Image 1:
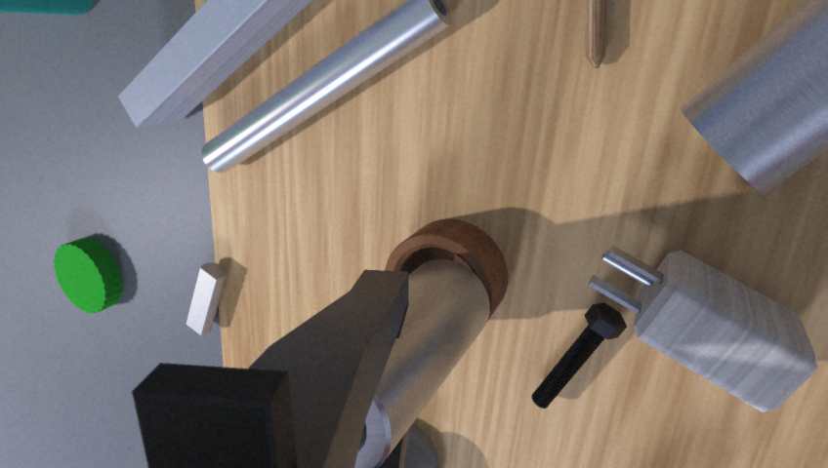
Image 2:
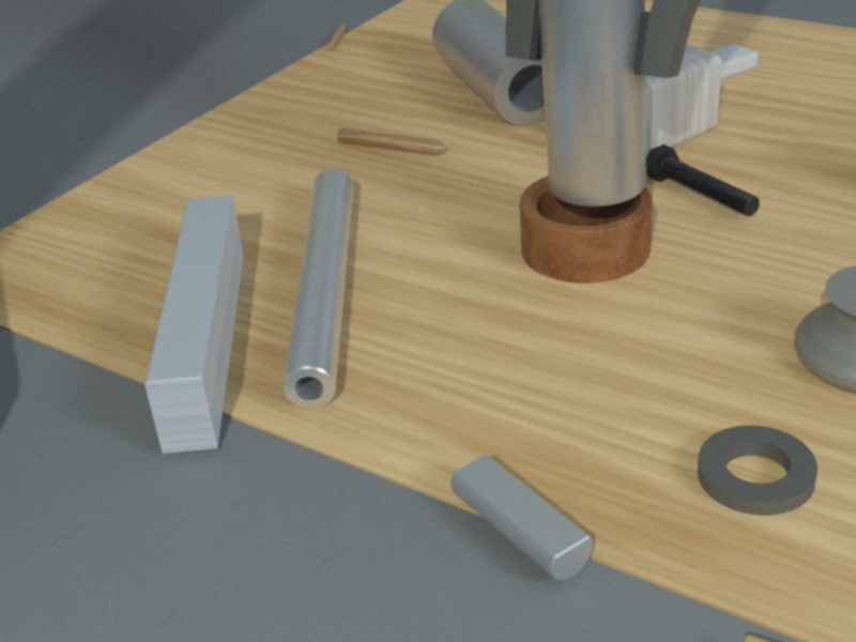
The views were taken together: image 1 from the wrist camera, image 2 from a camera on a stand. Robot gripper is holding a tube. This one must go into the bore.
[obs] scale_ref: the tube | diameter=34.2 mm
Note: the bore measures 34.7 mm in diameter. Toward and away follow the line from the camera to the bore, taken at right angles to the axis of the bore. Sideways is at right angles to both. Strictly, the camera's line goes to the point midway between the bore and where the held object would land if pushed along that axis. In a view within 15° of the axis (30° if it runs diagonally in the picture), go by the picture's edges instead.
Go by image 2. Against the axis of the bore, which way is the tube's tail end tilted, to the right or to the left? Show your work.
Leading end at (597, 183)
50 mm back along its center line: (593, 48)
If it were straight, that would be at (598, 48)
The difference has a component of 5.0 px to the left
At about 3.05 px/mm, that's 5.0 / 3.05 = 1.6 mm
Its tail end leans asin(1.6 / 50) = 2° that way, so its leading end points to the right
Answer: left
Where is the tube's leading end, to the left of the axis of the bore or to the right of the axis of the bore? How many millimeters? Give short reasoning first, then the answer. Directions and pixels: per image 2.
Leading end at (597, 183), bore at (585, 199)
Gap along the axis ≈ 3.6 mm
Pushed straight in, it lands at (597, 192)
Its miss has a component of 11.4 px to the right
Scale that way ≈ 2.84 px/mm
Offset = 11.4 / 2.84 = 4.0 mm
Answer: right, 4.0 mm
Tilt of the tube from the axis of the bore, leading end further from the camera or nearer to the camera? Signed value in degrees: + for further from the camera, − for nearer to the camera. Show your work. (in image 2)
Leading end at (597, 183)
50 mm back along its center line: (593, 48)
If it were straight, that would be at (598, 48)
The difference has a component of 0.7 px further from the camera
At about 1.13 px/mm, that's 0.7 / 1.13 = 0.6 mm
Its tail end leans asin(0.6 / 50) = 1° that way, so its leading end points nearer to the camera
Answer: -1
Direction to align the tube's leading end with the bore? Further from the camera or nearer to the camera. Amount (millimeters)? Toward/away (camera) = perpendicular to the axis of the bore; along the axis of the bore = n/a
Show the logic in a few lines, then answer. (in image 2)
Image 2: leading end at (597, 183), bore at (585, 199)
Image 1: leading end at (447, 301), bore at (435, 290)
Let g be the gap along the axis, d the offset away from image 2's camera, and s the offset to the right in image 2
s ≈ 4.0 mm
In image 2 it looks 5.5 mm out along the axis: 0.88 g + 0.48 d = 5.5
In image 1 it looks 0.0 mm out along the axis: 0.56 g - 0.73 d + 0.4 s = 0.0
Solving: g = 3.6 mm, d = 4.9 mm
Answer: nearer, 4.9 mm
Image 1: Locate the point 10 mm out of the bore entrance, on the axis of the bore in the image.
(425, 301)
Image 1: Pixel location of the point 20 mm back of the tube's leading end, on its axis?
(425, 323)
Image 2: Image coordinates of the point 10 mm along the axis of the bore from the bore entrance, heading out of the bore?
(585, 173)
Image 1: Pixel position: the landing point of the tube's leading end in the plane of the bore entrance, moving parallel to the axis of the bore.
(450, 297)
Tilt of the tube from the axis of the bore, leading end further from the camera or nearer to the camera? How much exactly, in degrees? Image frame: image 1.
further, 2°
